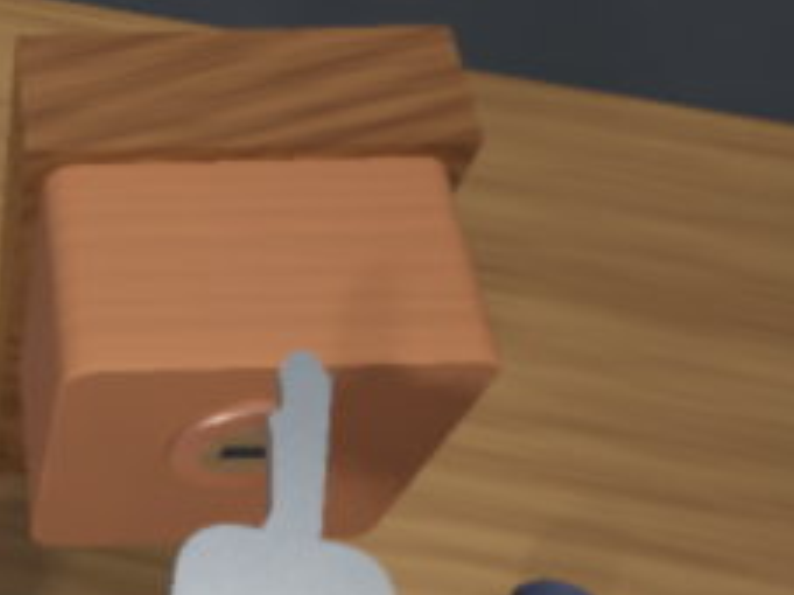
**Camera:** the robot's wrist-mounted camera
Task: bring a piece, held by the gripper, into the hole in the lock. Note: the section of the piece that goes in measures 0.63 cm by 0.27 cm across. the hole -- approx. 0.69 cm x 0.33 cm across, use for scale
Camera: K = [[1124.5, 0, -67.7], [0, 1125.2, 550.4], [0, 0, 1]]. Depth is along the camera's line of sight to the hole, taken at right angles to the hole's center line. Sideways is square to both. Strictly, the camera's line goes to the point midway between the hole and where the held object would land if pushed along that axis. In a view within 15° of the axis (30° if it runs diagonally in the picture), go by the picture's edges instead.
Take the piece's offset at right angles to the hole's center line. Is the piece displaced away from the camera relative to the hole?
No
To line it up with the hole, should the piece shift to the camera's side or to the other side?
the other side
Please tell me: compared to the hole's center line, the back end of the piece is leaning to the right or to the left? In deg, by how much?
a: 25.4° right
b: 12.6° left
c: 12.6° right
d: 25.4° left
b
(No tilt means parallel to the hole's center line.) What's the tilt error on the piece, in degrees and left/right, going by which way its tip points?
12.6° right
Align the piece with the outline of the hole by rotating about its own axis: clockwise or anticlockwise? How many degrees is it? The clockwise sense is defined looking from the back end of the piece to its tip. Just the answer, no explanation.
0.0°
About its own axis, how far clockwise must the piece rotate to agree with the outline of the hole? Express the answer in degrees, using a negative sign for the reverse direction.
0.0
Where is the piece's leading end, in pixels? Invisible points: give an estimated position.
x=299, y=358
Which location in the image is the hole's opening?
x=245, y=452
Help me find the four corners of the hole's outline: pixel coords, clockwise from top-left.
x=223, y=446, x=274, y=445, x=268, y=457, x=217, y=459
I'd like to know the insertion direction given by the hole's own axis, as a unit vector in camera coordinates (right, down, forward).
[-0.03, -0.91, 0.42]
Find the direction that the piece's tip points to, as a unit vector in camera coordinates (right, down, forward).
[0.20, -0.89, 0.41]
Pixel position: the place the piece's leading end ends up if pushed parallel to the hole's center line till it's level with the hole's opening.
x=290, y=313
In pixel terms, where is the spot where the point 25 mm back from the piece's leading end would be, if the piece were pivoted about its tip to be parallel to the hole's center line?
x=341, y=570
